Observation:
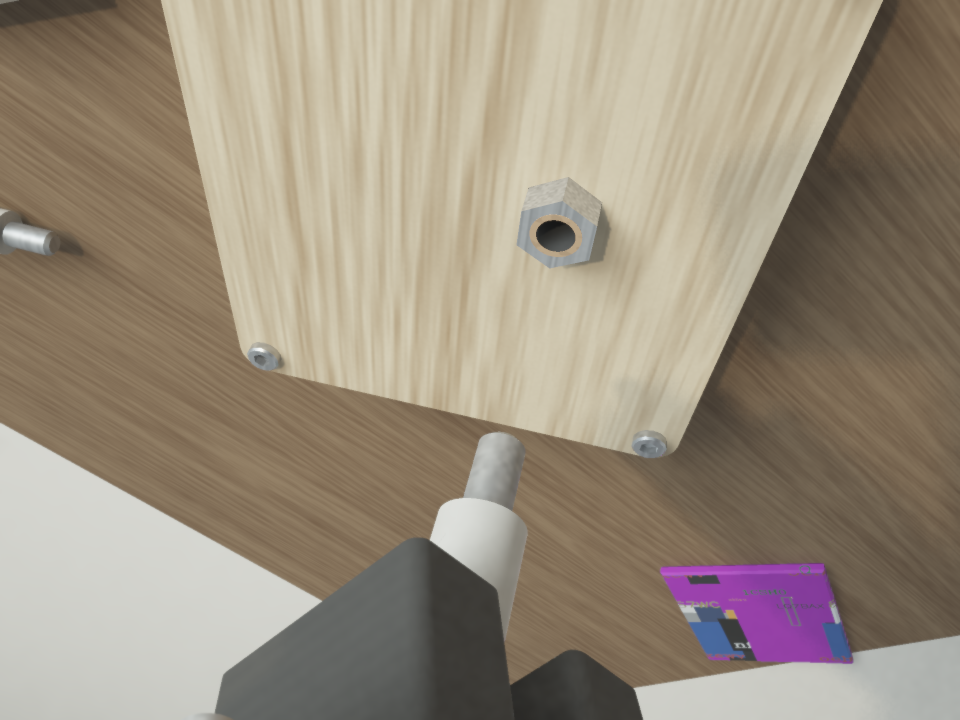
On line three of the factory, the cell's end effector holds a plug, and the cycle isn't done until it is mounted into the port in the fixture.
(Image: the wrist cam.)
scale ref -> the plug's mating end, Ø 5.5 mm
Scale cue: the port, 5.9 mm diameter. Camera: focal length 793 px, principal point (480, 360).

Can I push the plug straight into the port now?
Yes. It's lined up and straight, so slide it straight in.

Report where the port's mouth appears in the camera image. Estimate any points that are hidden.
(555, 236)

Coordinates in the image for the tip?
(503, 442)

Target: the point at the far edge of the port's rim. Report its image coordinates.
(551, 251)

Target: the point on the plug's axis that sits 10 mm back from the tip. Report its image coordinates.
(484, 516)

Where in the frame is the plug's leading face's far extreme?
(501, 451)

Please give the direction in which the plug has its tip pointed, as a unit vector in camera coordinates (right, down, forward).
[0.22, -0.73, 0.65]

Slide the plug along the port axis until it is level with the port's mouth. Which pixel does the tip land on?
(556, 235)
